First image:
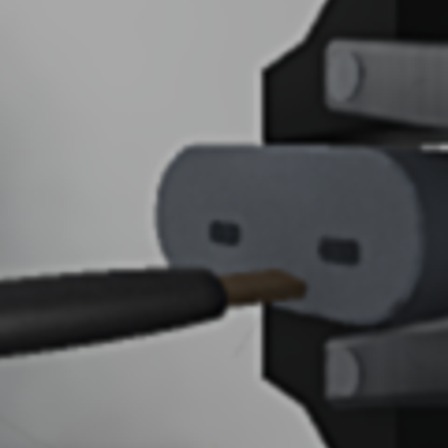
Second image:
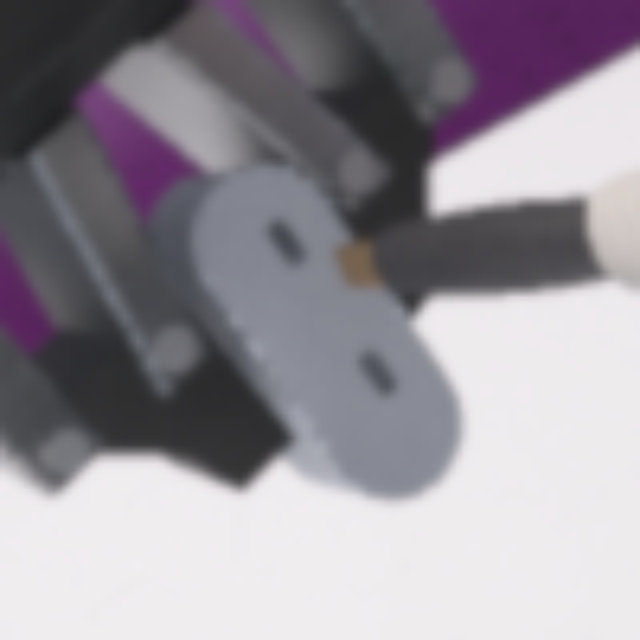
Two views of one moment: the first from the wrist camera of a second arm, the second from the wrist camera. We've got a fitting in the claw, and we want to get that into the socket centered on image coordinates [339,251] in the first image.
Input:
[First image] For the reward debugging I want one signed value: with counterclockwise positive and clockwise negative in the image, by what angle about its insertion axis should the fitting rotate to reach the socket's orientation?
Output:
12.4°
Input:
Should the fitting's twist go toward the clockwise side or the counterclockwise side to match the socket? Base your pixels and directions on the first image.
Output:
counterclockwise
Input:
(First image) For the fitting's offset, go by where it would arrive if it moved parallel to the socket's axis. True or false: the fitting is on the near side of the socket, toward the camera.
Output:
False
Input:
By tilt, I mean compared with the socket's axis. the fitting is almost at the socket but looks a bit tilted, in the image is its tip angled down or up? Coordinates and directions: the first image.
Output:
its tip is angled up.
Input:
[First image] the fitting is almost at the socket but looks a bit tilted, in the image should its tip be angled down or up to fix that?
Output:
its tip should be angled down.
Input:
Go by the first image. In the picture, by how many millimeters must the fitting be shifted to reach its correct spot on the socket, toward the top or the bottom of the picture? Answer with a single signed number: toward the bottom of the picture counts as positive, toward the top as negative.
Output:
-2.9 mm
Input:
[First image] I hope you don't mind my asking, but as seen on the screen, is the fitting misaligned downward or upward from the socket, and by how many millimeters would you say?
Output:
Downward, 2.9 mm
